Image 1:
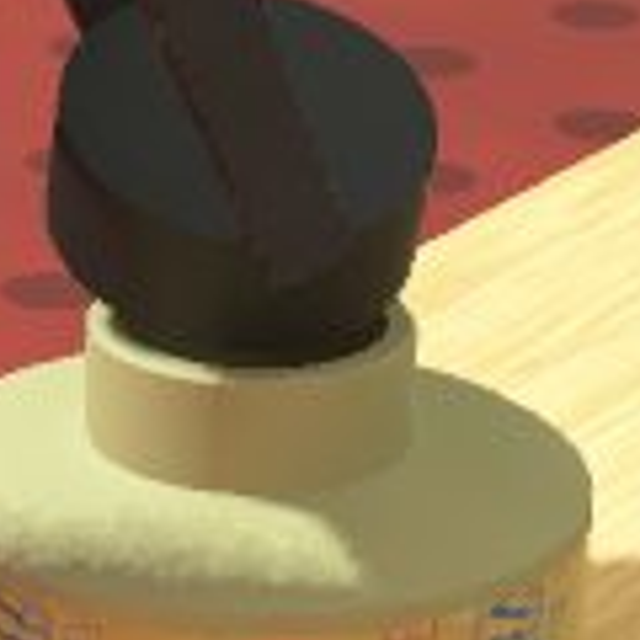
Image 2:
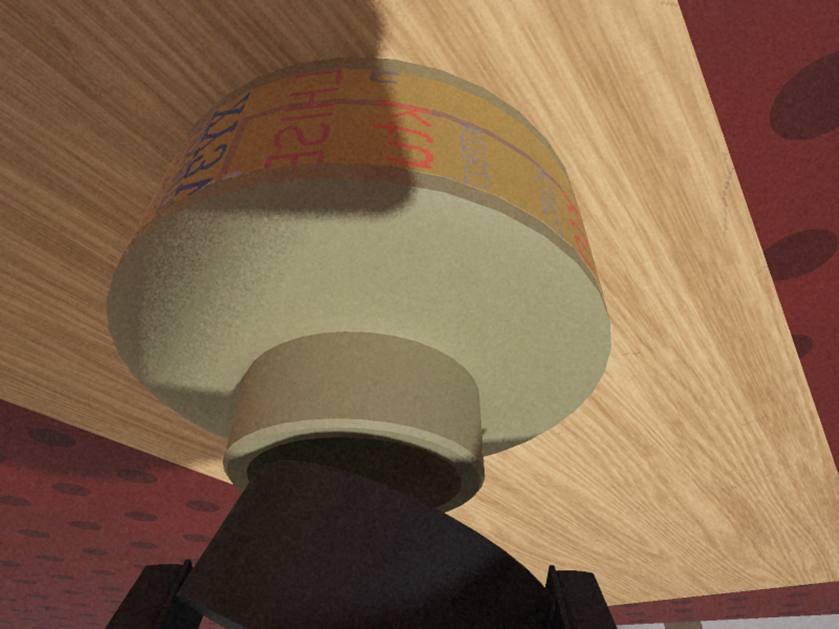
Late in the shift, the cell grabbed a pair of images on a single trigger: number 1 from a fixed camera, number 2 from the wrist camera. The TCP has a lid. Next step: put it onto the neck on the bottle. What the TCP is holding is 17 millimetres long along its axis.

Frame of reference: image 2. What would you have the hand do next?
Swing the lid's rear end 22° right, pivoting on its leading end. Shift the lid 0.0067 m left and 0.0013 m to the far side. Then push it straight on.
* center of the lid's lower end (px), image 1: (231, 223)
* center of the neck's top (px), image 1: (253, 317)
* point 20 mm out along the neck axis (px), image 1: (257, 159)
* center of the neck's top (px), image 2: (355, 484)
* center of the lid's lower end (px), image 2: (396, 548)
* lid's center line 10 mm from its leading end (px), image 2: (365, 622)
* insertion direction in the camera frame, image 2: [0.01, -0.78, 0.63]
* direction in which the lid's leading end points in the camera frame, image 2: [0.39, -0.70, 0.60]
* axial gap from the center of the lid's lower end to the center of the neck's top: 0.0096 m
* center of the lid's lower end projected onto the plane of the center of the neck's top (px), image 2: (398, 483)
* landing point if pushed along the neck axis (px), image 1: (229, 298)
